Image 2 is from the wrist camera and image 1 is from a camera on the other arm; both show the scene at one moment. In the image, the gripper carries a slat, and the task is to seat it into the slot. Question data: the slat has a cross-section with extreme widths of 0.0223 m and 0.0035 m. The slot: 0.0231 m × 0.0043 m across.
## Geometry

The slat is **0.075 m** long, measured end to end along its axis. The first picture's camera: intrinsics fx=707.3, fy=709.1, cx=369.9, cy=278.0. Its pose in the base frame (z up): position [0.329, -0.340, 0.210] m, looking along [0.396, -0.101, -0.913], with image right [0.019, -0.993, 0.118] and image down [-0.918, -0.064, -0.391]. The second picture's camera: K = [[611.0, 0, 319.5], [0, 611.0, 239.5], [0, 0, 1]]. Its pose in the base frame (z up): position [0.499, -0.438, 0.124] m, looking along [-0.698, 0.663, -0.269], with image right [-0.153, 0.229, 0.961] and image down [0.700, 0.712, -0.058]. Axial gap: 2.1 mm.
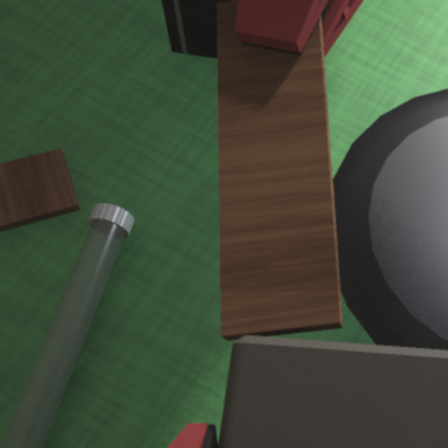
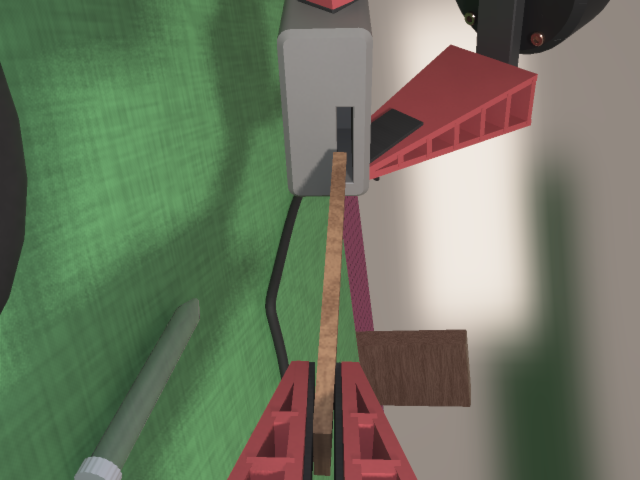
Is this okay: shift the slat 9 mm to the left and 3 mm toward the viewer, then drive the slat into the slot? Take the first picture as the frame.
No. That move goes the wrong way. Swing the slat's back end 9° to the right and 5° toward the viewer, pivoting on its tip. Roll it 2° anticlockwise, as seen from its back end. Shift the slat 9 mm to the right and 3 mm toward the viewer. Then slide it straight in.
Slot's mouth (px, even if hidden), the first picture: [332, 346]
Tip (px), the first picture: [282, 332]
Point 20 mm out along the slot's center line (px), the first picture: [343, 241]
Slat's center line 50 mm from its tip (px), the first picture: [272, 99]
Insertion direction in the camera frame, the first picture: [-0.09, 0.96, -0.26]
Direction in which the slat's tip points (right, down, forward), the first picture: [0.08, 0.94, -0.32]
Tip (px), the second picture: [339, 182]
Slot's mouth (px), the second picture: [344, 147]
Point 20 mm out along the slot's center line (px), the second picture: [345, 191]
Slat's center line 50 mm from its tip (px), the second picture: [329, 342]
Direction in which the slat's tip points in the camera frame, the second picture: [0.06, -0.77, 0.64]
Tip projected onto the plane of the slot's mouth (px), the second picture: [339, 177]
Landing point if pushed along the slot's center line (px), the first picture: [280, 344]
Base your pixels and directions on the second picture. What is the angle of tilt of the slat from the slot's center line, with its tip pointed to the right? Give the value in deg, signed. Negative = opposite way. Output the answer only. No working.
3
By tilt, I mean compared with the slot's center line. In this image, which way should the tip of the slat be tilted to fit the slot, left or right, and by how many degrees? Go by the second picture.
Left, 3 degrees
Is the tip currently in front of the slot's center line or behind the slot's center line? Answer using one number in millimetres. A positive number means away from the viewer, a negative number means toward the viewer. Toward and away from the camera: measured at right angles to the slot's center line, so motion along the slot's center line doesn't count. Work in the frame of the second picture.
10
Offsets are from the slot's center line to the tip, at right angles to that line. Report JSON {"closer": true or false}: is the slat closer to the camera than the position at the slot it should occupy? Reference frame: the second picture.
{"closer": false}
